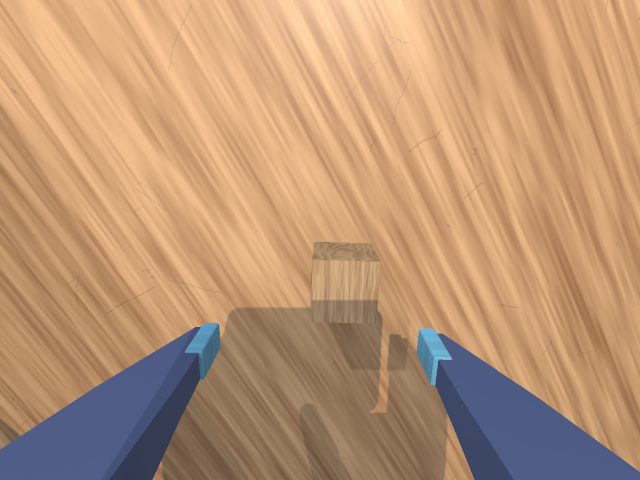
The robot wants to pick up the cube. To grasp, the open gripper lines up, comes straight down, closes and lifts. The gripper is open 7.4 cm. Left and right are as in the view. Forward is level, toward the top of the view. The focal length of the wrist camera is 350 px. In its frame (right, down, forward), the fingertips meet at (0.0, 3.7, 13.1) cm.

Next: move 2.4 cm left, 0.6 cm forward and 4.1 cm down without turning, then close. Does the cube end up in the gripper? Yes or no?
No

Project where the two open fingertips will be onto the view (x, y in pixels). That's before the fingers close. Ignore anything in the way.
(194, 280) and (346, 284)

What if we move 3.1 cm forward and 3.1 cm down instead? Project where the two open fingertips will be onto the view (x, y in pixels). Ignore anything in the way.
(235, 236) and (403, 240)

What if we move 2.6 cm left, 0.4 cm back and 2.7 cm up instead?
(112, 393) and (354, 399)

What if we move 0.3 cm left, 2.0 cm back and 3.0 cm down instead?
(236, 339) and (392, 343)

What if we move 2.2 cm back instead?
(224, 385) and (413, 390)

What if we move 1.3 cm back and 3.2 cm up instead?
(193, 429) and (441, 436)

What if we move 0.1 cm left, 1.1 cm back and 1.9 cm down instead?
(232, 335) and (401, 339)
